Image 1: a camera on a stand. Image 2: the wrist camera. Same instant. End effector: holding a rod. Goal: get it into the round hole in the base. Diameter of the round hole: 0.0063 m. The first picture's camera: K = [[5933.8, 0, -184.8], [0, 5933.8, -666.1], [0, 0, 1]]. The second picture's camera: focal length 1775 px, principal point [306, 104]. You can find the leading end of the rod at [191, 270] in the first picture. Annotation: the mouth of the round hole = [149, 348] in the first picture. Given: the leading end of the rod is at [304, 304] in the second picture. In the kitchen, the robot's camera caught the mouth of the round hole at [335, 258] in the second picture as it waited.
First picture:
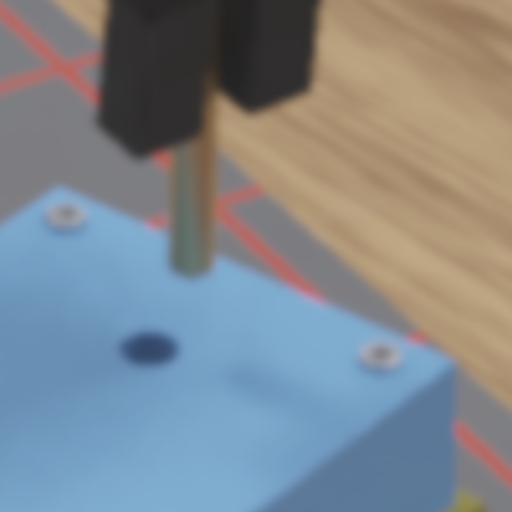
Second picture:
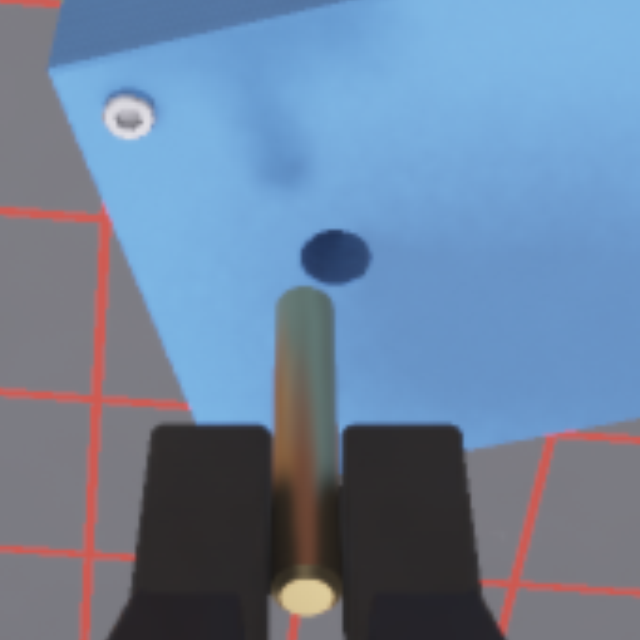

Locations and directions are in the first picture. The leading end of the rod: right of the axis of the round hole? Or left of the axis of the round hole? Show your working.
Tip at [191, 270], round hole at [149, 348]
Gap along the axis ≈ 10.5 mm
Pushed straight in, it lands at [192, 356]
Its miss has a component of 42.9 px right
Scale that way ≈ 9.69 px/mm
Offset = 42.9 / 9.69 = 4.4 mm
So: right
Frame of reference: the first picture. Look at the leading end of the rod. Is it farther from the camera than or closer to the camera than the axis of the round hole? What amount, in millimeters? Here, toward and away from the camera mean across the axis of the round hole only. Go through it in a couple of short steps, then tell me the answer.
The first picture: tip at [191, 270], round hole at [149, 348]
The second picture: tip at [304, 304], round hole at [335, 258]
Let g be the gap along the axis, d the offset away from the first picture's camera, and s the offset to the right in the first picture
s ≈ 4.4 mm
In the first picture it looks 7.9 mm out along the axis: 0.83 g + 0.56 d = 7.9
In the second picture it looks -2.7 mm across the axis (right is positive): -0.61 d - 0.8 s = -2.7
Solving: g = 10.4 mm, d = -1.3 mm
So: 1.3 mm closer
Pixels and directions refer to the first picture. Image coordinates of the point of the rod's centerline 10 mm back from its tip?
[192, 189]
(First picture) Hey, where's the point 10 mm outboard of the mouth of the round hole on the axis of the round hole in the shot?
[148, 266]
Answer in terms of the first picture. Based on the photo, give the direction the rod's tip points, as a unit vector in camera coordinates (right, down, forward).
[0.02, 0.89, 0.45]
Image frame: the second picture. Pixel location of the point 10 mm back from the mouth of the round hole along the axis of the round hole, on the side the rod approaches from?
[336, 333]
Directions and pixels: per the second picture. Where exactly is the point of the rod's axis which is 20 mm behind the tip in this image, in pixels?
[305, 473]
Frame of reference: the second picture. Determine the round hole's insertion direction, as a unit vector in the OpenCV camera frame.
[0.00, -0.57, 0.82]
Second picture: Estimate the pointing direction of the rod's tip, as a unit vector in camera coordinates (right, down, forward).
[-0.01, -0.53, 0.85]
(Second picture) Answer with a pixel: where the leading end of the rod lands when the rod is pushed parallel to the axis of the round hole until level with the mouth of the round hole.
[304, 225]
